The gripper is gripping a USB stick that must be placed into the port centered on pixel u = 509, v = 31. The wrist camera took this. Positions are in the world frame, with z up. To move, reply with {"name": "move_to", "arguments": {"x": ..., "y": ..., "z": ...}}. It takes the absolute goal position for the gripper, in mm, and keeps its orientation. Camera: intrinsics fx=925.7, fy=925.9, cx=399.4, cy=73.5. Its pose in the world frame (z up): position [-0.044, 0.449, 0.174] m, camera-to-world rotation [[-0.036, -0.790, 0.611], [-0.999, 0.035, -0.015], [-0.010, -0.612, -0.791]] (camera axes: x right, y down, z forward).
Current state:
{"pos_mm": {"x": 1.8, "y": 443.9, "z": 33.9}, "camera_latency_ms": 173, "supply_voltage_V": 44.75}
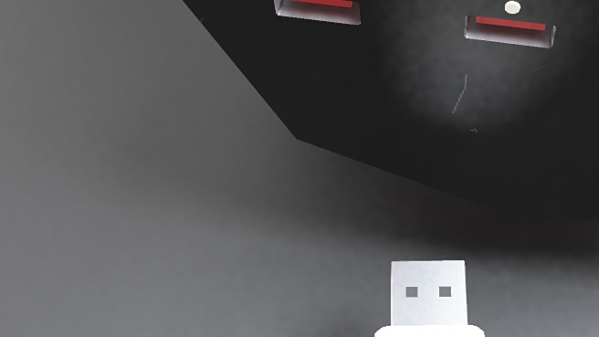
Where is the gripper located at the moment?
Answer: {"x": 1.8, "y": 443.9, "z": 33.9}
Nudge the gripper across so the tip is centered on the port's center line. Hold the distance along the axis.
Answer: {"name": "move_to", "arguments": {"x": 0.1, "y": 435.8, "z": 75.8}}
